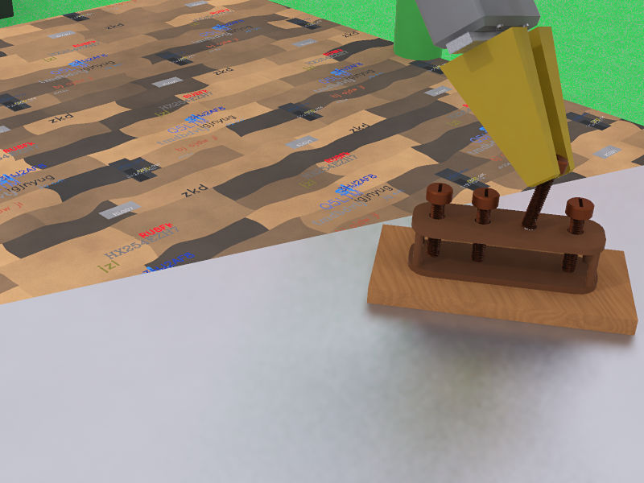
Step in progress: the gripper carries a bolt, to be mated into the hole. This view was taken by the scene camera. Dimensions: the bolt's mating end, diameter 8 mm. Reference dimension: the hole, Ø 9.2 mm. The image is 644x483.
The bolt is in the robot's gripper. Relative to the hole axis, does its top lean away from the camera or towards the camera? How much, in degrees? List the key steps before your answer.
Bottom at [526, 226]
20 mm back along its center line: [539, 195]
If it were straight, that would be at [531, 195]
The difference has a component of 2.3 px away from the camera
At about 0.79 px/mm, that's 2.3 / 0.79 = 2.9 mm
Its top leans asin(2.9 / 20) = 8° that way, so its bottom points towards the camera
Answer: Away, 8°
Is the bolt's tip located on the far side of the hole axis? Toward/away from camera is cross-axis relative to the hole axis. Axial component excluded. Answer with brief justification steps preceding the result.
Bottom at [526, 226], hole at [528, 225]
Gap along the axis ≈ 1.1 mm
Pushed straight in, it lands at [526, 228]
Its miss has a component of 2.9 px towards the camera
Scale that way ≈ 0.82 px/mm
Offset = 2.9 / 0.82 = 3.5 mm
Answer: No
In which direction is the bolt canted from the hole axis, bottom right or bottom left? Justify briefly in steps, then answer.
Bottom at [526, 226]
20 mm back along its center line: [539, 195]
If it were straight, that would be at [531, 195]
The difference has a component of 8.0 px right
At about 1.83 px/mm, that's 8.0 / 1.83 = 4.4 mm
Its top leans asin(4.4 / 20) = 13° that way, so its bottom points left
Answer: Left
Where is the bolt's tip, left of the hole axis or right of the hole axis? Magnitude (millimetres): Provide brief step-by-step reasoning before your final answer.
Bottom at [526, 226], hole at [528, 225]
Gap along the axis ≈ 1.1 mm
Pushed straight in, it lands at [526, 228]
Its miss has a component of 1.9 px left
Scale that way ≈ 1.79 px/mm
Offset = 1.9 / 1.79 = 1.1 mm
Answer: Left, 1.1 mm
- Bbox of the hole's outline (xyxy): [520, 221, 536, 229]
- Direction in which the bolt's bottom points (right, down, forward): [-0.28, 0.87, 0.40]
